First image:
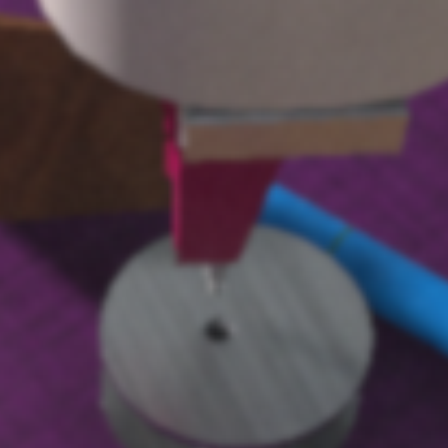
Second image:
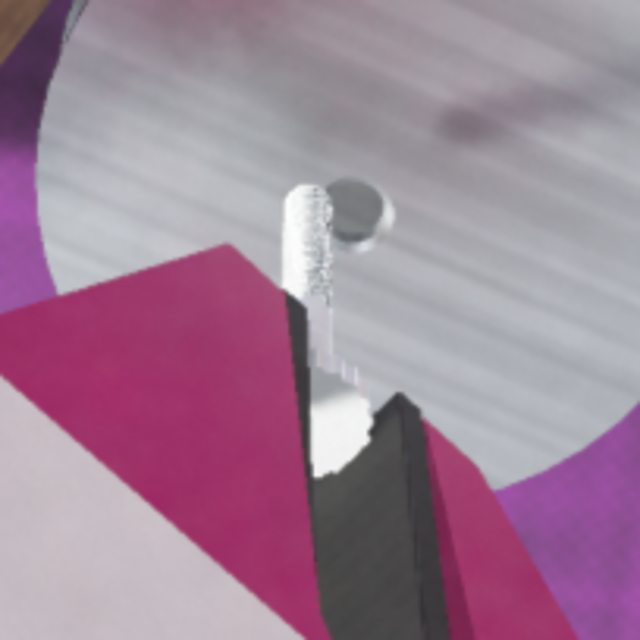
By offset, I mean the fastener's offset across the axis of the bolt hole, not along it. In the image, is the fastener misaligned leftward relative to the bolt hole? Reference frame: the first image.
Yes

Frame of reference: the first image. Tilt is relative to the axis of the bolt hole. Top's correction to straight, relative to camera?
6° away from the camera.

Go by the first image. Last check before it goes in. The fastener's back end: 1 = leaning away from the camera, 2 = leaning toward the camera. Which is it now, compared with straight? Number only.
2

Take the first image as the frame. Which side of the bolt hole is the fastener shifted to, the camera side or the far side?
The far side, 4.1 mm.

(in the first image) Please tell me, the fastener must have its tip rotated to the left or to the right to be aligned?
To the left.
